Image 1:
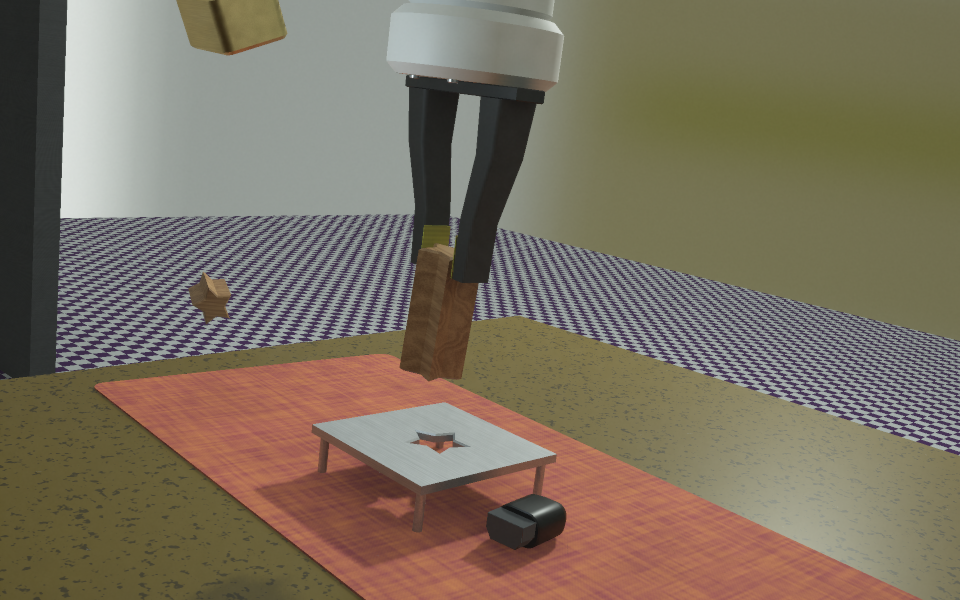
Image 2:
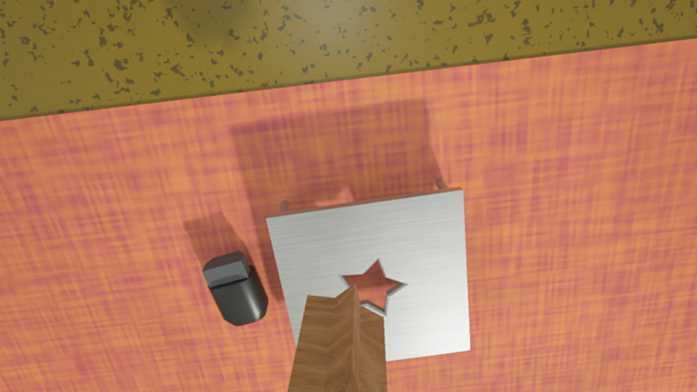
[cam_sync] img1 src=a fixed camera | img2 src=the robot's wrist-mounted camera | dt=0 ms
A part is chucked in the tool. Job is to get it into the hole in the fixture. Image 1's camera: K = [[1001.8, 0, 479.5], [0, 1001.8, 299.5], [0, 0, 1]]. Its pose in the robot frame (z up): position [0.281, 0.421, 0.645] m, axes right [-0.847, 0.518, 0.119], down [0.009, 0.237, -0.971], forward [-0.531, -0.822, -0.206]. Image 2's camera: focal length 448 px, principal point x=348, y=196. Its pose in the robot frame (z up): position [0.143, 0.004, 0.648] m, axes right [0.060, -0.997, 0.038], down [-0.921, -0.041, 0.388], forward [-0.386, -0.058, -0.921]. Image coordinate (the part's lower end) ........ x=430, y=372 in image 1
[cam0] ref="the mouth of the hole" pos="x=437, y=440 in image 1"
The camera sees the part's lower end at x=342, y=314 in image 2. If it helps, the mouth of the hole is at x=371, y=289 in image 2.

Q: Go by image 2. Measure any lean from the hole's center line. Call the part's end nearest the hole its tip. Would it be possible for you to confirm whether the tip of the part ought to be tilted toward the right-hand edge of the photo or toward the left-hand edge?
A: It ought to be tilted toward the left-hand edge.

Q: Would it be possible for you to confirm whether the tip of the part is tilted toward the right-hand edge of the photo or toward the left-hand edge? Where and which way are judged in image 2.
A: It is tilted toward the right-hand edge.

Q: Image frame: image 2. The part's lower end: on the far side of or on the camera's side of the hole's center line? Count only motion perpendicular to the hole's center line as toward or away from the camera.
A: camera's side

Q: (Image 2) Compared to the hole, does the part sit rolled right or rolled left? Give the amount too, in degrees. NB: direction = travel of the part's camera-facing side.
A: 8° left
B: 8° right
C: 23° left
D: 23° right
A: B

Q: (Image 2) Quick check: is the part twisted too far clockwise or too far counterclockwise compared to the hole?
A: clockwise

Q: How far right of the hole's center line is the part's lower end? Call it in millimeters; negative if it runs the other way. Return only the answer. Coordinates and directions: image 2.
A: -14

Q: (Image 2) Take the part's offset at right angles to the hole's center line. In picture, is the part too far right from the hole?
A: No
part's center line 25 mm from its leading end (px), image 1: x=438, y=326
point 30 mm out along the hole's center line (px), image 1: x=443, y=388
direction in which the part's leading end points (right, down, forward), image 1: [-0.17, 0.95, 0.26]
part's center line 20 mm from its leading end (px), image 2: x=339, y=349
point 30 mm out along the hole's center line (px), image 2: x=376, y=327
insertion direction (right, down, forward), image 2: [-0.04, -0.39, 0.92]
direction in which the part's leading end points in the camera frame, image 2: [0.04, -0.40, 0.92]
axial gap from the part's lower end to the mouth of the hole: 46 mm
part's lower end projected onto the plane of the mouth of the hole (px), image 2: x=339, y=256
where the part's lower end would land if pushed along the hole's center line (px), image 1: x=421, y=455

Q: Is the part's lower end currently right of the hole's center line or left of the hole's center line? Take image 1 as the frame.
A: left

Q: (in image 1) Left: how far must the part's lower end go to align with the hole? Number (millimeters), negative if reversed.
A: -7
